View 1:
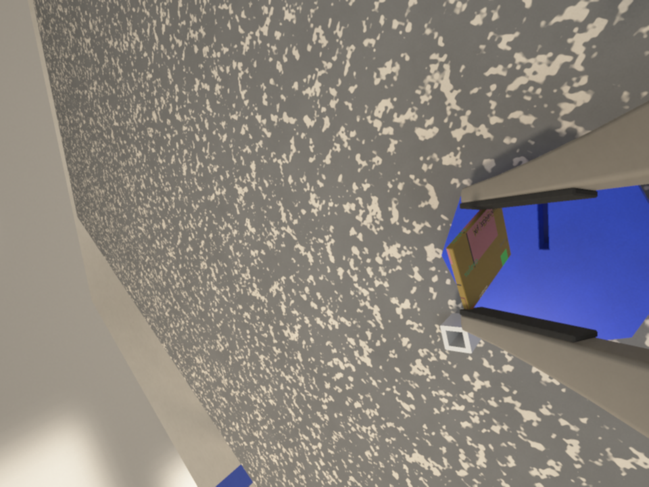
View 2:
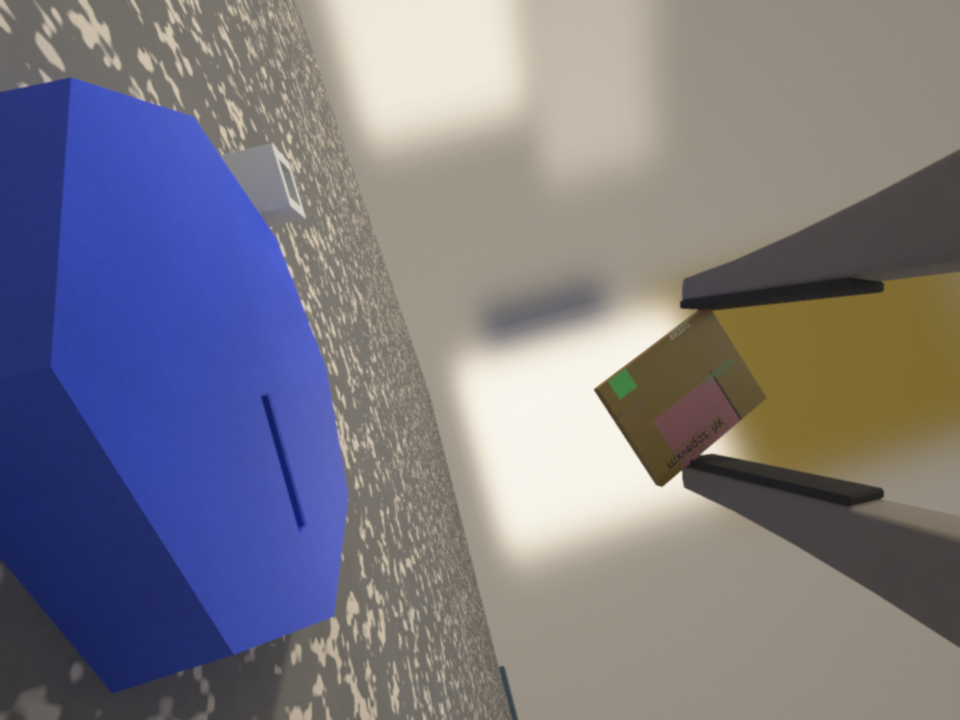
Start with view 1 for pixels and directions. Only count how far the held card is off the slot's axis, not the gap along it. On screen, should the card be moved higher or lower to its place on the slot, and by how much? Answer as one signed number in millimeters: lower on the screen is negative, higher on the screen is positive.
-14.1 mm
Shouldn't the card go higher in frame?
No
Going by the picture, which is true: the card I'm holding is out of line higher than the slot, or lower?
higher
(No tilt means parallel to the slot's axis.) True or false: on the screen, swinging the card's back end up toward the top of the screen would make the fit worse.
False
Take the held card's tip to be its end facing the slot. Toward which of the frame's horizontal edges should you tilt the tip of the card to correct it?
Toward the bottom edge
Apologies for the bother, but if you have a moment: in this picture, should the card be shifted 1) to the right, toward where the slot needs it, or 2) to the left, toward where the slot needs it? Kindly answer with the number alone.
1
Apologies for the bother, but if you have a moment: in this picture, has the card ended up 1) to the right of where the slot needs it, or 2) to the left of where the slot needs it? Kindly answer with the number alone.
2
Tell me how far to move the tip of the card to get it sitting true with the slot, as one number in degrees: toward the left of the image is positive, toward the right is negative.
4.0°
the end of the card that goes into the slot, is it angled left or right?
right
